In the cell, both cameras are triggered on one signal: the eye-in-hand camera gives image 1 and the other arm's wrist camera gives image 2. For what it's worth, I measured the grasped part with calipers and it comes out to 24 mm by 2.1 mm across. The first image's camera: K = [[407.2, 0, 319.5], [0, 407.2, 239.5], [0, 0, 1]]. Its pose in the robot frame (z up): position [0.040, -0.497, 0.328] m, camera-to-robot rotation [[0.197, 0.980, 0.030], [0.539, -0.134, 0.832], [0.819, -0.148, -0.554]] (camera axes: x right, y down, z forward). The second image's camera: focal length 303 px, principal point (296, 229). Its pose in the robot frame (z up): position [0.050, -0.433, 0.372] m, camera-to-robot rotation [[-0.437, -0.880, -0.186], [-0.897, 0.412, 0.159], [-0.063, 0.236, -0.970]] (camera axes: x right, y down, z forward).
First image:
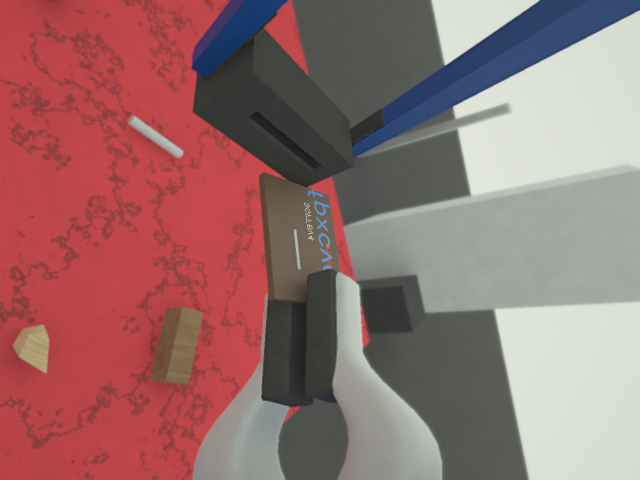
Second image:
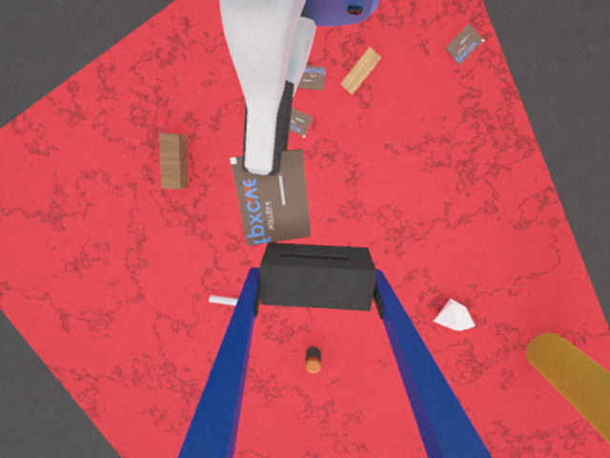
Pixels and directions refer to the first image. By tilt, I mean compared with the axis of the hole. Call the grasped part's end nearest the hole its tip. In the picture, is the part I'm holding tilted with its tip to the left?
Yes
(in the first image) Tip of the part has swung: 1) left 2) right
1
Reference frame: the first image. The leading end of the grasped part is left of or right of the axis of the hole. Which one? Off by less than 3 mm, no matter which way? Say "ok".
ok
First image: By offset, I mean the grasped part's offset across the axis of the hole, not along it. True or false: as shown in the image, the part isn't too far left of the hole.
True
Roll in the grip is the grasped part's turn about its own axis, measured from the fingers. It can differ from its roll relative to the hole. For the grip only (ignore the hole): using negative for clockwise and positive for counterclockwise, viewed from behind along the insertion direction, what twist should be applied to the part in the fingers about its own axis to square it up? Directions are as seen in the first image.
-13.7°
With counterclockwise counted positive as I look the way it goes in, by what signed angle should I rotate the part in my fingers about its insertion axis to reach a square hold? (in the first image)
-13.7°
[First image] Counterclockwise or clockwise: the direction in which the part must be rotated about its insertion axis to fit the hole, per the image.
clockwise
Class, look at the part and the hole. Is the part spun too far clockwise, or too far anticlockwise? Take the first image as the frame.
anticlockwise
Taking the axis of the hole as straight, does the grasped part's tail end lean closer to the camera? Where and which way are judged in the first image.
no
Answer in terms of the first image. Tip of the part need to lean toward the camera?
No
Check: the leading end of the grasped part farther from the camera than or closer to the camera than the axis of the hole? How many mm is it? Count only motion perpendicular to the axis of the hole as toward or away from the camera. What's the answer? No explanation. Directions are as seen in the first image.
farther, 14.4 mm
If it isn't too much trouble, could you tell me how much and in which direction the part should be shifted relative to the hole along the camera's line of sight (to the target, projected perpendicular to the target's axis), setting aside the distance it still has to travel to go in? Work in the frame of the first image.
14.4 mm toward the camera
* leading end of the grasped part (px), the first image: (296, 185)
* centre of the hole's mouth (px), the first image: (288, 145)
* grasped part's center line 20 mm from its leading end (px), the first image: (304, 256)
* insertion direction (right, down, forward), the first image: [-0.05, -0.89, 0.45]
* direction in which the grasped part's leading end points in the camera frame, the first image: [-0.12, -0.93, 0.34]
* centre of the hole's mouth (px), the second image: (312, 255)
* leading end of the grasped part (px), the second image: (279, 240)
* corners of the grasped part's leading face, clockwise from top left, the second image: (247, 244), (310, 235), (311, 237), (246, 246)
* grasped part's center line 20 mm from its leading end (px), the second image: (271, 188)
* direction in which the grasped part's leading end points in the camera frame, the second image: [0.11, 0.92, 0.37]
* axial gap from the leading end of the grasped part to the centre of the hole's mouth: 1.7 mm
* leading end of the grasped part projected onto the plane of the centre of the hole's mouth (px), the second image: (279, 244)
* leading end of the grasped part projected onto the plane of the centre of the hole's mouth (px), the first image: (296, 180)
